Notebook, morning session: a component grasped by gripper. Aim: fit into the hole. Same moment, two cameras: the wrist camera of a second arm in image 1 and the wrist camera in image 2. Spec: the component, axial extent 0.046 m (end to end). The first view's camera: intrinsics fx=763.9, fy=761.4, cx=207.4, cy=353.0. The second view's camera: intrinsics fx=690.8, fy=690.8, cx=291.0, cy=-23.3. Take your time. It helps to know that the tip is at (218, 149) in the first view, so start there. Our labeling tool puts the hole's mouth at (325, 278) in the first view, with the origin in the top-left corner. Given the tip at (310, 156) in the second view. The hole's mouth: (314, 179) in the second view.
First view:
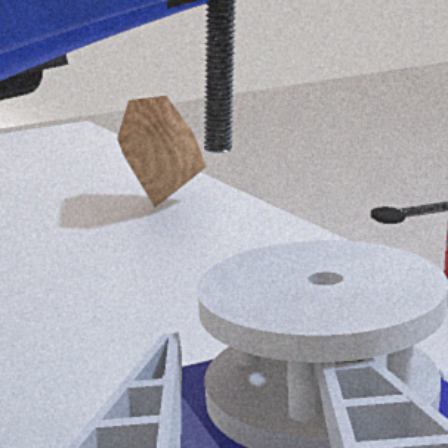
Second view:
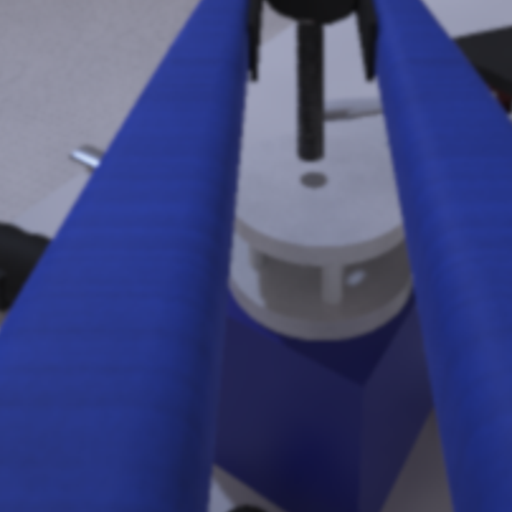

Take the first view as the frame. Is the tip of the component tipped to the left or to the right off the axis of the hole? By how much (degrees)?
left, 5°
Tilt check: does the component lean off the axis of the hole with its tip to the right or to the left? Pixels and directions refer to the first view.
left
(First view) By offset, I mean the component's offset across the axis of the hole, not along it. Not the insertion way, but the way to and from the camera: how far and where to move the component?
15.3 mm closer to the camera
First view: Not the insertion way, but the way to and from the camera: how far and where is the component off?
15.3 mm too far from the camera
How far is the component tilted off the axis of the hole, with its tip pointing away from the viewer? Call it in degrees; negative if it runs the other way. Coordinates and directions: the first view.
3
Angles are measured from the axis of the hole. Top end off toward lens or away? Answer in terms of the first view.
toward
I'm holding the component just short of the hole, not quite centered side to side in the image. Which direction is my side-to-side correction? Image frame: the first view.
Rightward.
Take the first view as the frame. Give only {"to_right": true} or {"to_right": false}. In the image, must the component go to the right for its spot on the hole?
{"to_right": true}
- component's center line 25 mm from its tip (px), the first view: (220, 18)
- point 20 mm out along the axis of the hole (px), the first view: (325, 179)
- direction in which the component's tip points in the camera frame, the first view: [-0.01, 0.86, 0.50]
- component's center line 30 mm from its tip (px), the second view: (310, 17)
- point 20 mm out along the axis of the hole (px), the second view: (314, 110)
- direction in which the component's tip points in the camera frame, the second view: [0.01, 0.98, 0.22]
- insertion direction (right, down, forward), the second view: [0.00, 0.95, 0.31]
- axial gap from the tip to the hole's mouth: 23.4 mm
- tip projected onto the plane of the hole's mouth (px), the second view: (310, 249)
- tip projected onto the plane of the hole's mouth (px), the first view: (225, 256)
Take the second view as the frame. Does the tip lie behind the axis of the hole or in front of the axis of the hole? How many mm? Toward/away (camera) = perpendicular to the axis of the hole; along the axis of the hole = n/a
in front, 25.8 mm
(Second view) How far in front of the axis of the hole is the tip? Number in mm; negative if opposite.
25.8
